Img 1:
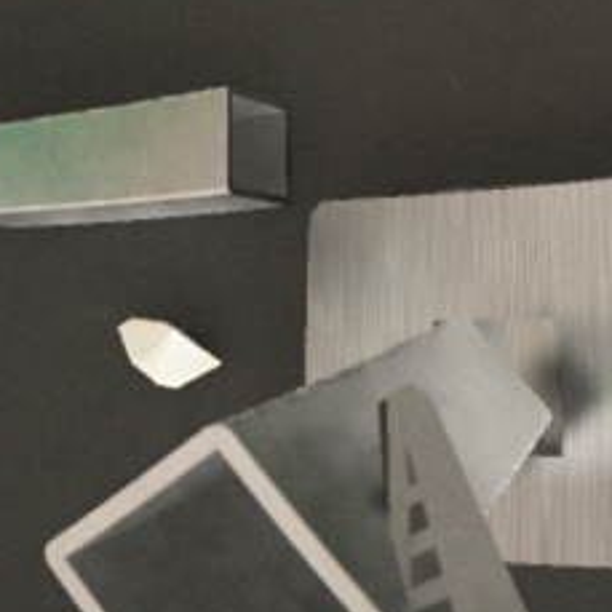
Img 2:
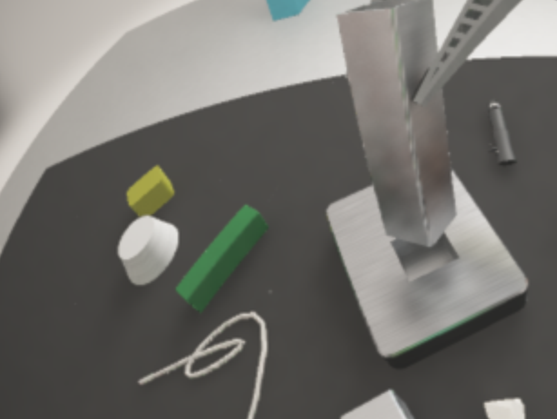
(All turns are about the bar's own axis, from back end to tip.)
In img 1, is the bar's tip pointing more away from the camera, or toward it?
Away
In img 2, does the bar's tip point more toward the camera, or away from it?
Away
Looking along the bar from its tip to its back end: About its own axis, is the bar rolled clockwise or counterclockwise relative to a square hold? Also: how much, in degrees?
7° clockwise
